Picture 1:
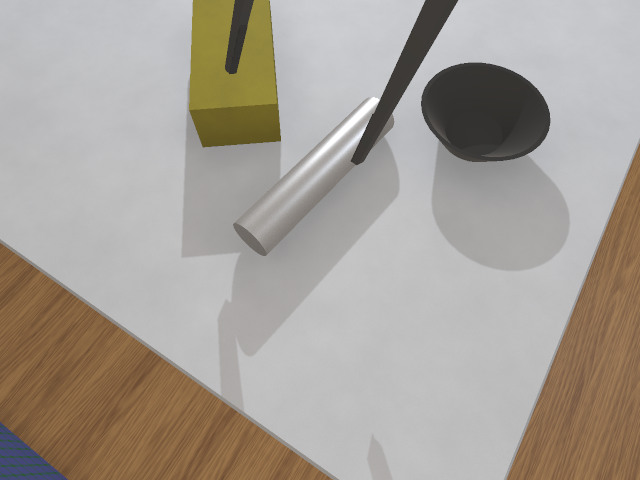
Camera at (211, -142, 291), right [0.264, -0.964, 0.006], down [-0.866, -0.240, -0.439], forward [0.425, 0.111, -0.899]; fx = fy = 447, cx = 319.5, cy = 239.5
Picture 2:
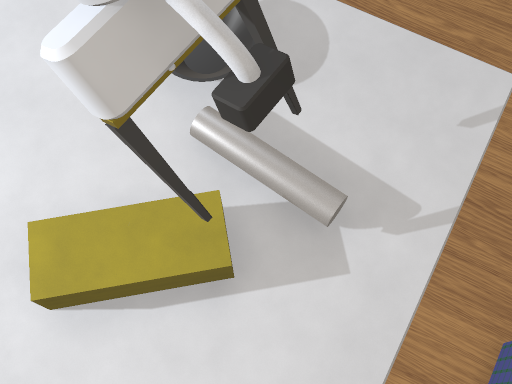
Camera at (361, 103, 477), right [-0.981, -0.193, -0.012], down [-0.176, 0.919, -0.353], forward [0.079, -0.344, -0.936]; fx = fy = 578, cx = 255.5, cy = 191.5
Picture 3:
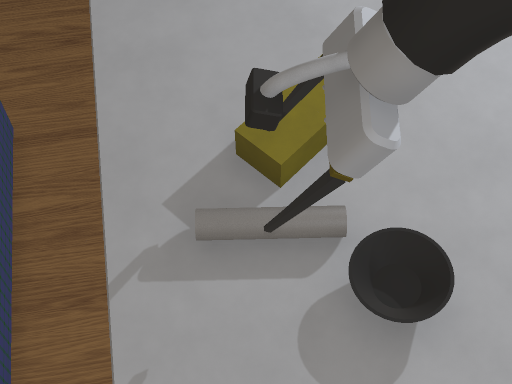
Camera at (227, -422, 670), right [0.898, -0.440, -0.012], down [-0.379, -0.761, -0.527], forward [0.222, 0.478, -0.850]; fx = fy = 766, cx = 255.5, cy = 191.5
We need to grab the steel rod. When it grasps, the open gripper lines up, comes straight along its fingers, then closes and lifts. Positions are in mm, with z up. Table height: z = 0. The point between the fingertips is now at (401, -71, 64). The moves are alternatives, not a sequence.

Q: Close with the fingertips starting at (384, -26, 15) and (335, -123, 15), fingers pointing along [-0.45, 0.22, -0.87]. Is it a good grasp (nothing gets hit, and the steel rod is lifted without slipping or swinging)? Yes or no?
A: No

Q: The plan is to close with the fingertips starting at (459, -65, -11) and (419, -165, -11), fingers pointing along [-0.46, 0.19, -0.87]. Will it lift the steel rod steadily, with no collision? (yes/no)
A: no
